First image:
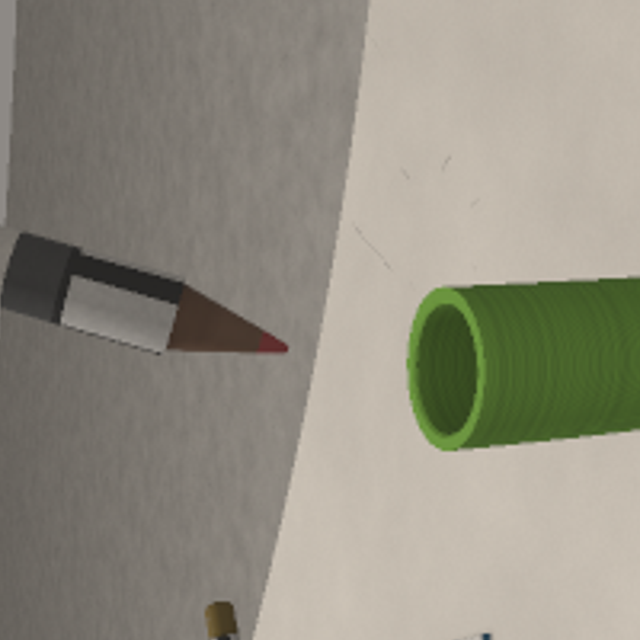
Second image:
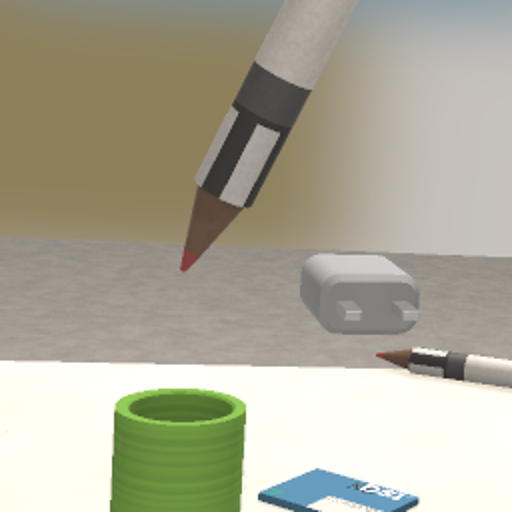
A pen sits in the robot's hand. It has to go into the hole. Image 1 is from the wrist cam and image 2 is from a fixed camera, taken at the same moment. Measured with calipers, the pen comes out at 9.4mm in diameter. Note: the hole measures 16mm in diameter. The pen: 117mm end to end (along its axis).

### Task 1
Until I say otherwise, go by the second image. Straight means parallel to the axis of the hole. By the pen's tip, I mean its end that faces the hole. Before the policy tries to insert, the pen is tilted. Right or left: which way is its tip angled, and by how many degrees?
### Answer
Left, 23 degrees
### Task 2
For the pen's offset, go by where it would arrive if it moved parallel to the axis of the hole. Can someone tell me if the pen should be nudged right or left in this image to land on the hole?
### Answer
It should be nudged right.
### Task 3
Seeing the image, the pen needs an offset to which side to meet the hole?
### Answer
The right
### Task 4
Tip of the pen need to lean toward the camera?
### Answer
Yes
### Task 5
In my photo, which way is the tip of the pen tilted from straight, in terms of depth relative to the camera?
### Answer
Away from the camera
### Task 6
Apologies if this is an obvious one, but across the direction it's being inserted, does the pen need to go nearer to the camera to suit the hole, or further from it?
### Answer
further
